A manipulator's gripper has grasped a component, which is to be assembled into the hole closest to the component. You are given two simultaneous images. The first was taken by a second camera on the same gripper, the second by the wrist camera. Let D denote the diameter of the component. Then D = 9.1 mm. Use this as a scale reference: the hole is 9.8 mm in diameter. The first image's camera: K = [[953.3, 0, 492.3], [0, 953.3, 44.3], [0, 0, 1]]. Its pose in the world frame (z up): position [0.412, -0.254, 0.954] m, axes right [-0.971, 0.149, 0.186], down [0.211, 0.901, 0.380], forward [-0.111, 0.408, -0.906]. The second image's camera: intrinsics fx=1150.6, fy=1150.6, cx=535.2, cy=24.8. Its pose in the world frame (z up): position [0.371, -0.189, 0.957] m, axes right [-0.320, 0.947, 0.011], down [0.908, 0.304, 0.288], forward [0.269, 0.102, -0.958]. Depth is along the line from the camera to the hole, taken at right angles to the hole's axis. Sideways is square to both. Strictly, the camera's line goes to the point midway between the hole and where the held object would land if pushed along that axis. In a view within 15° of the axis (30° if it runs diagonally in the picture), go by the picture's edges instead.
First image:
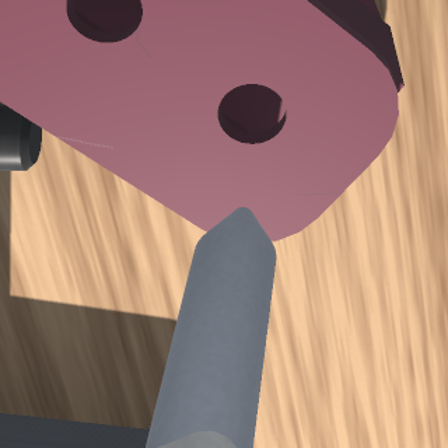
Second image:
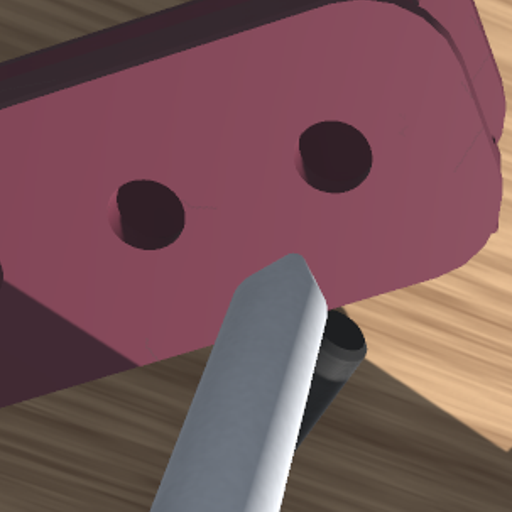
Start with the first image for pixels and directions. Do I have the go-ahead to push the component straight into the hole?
No. Swing the component's tail end 2.9° right and 3.1° closer to the camera, pivoting on its tip. Then guide it straight in.
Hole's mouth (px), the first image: (252, 114)
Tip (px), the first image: (243, 214)
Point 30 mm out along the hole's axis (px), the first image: (241, 227)
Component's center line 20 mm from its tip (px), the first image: (222, 328)
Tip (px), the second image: (294, 262)
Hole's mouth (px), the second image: (333, 157)
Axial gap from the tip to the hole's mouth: 27 mm
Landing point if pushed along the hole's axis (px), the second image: (335, 158)
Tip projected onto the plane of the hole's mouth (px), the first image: (252, 115)
